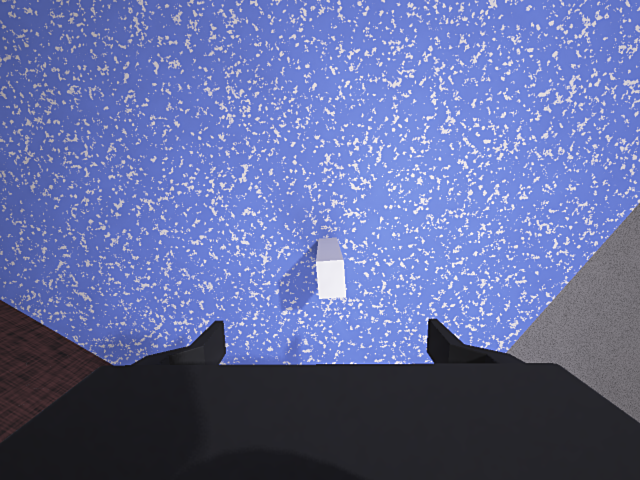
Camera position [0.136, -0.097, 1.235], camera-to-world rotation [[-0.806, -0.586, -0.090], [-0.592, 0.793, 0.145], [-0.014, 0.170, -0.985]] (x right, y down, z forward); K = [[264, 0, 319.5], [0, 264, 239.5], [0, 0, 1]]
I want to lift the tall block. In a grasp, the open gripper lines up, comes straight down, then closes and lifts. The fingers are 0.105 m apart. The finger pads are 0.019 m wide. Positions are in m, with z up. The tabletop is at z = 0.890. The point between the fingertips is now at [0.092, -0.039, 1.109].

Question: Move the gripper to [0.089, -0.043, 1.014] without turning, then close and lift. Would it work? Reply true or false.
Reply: false
